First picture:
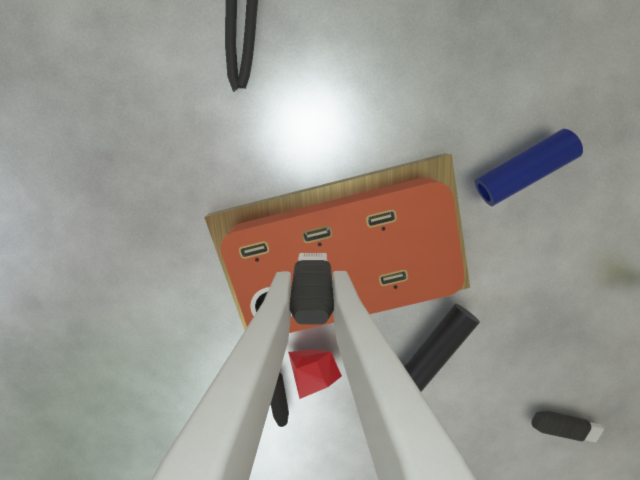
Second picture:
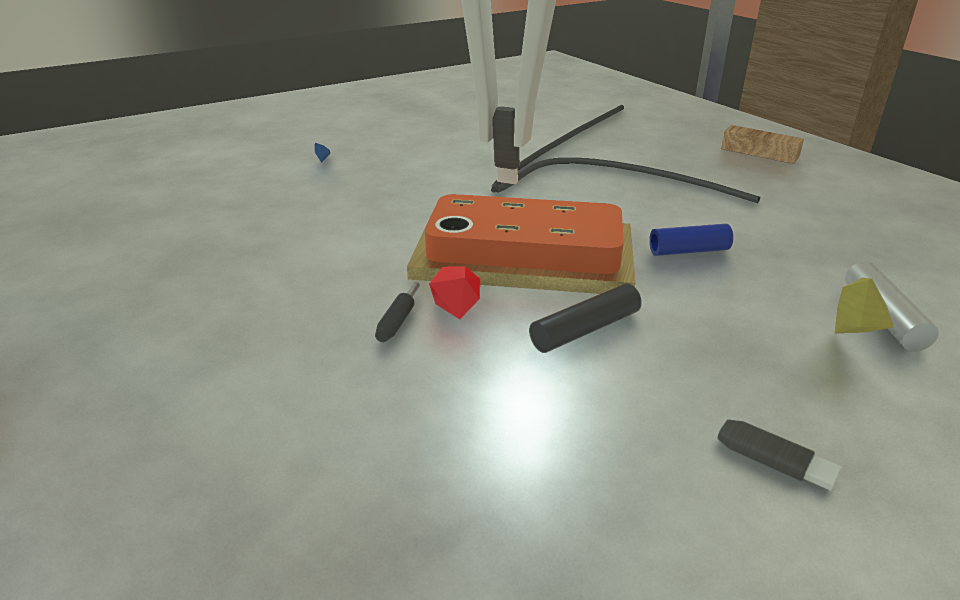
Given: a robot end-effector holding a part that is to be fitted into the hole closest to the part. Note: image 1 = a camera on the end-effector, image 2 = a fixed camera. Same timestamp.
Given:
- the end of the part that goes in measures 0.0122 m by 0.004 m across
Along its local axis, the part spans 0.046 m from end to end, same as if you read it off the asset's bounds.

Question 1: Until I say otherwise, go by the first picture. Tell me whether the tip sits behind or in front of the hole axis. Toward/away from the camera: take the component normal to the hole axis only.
Behind
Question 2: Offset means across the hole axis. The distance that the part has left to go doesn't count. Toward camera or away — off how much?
5 mm away from the camera.
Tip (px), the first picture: [312, 256]
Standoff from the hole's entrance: 17 mm
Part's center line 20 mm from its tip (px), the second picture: [506, 150]
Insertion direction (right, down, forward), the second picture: [0.00, 0.84, 0.54]
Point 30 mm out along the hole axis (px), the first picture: [318, 255]
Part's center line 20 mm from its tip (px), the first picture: [312, 279]
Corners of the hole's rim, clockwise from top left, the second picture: [503, 202], [523, 204], [522, 207], [502, 205]
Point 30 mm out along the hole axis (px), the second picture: [514, 158]
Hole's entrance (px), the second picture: [513, 205]
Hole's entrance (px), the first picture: [317, 234]
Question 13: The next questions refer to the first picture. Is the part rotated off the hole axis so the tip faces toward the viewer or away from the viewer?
Toward
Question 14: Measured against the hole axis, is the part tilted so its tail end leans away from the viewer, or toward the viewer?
Away
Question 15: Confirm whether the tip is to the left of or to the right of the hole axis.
Left
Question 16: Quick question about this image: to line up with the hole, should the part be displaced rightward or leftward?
It should be displaced rightward.
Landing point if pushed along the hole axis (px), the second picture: [506, 207]
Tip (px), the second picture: [507, 181]
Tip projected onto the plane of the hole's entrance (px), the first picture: [312, 244]
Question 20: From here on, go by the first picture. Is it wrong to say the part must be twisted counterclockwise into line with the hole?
No
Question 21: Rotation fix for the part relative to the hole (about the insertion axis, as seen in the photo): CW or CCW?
CCW
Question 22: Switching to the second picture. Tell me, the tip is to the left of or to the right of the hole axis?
Left
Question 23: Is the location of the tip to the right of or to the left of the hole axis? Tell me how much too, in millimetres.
Left, 4 mm
